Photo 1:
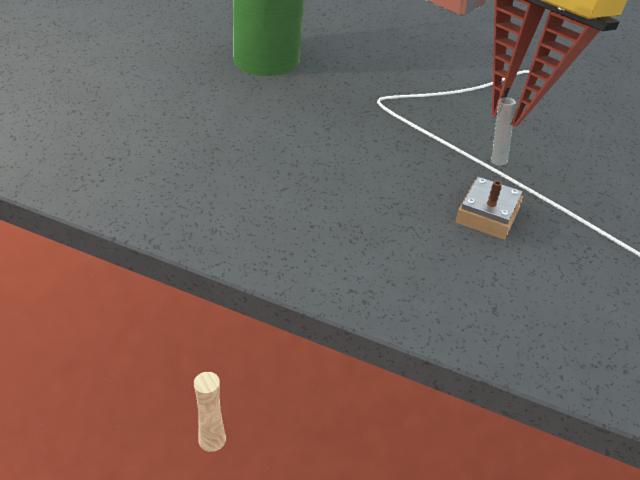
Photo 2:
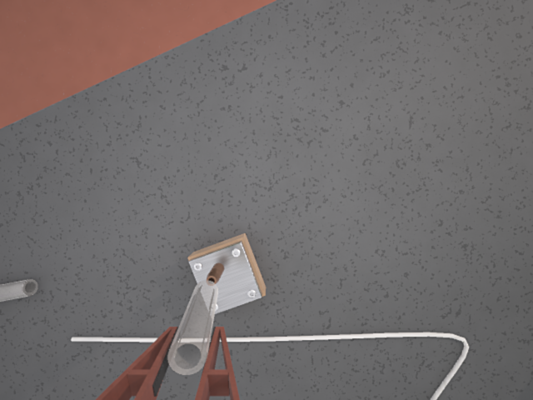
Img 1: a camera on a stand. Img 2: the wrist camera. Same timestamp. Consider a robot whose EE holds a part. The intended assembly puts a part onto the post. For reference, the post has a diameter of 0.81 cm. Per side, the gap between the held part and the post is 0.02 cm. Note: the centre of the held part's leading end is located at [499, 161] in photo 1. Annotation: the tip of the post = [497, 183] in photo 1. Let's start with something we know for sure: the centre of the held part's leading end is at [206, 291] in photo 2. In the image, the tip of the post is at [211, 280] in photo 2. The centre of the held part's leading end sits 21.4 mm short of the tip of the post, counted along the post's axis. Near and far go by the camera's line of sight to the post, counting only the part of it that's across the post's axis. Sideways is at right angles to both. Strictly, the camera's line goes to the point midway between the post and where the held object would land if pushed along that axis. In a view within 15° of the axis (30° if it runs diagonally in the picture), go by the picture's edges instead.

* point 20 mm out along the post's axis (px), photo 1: [503, 162]
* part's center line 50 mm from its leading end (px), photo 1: [507, 102]
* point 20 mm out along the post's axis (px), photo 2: [202, 295]
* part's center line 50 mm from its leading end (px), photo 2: [188, 355]
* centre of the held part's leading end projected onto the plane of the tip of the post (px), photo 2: [215, 276]
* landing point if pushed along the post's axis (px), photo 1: [493, 183]
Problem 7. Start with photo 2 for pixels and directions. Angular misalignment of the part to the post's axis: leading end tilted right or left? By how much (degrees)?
left, 5.8 deg
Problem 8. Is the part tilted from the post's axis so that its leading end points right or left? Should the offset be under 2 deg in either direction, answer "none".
left
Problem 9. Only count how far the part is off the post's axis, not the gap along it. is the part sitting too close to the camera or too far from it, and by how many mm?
too close to the camera, 3.7 mm
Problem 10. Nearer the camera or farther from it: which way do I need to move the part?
Farther from it.
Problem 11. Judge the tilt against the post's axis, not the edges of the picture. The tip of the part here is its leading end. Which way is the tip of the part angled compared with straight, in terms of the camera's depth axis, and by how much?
Away from the camera, 5.0°
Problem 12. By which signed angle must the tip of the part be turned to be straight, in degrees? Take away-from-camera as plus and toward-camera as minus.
-5.0°
